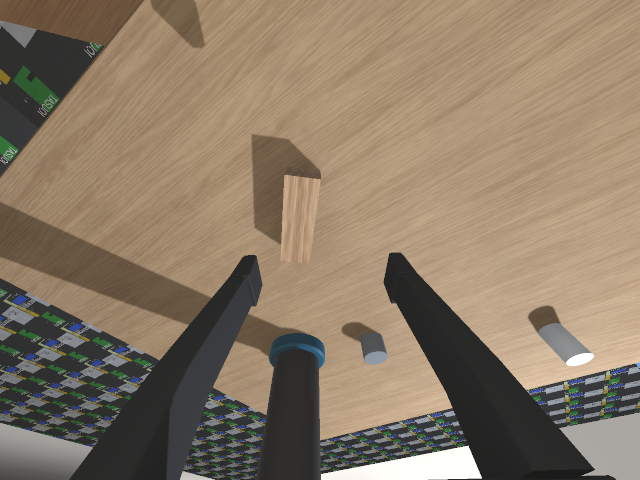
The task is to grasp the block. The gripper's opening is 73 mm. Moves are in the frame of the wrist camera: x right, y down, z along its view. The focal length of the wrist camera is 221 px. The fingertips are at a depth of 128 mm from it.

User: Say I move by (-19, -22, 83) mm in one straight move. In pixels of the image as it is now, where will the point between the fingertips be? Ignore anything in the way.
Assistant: (301, 235)

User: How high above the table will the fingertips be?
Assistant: 30 mm

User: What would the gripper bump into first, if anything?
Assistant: Nothing
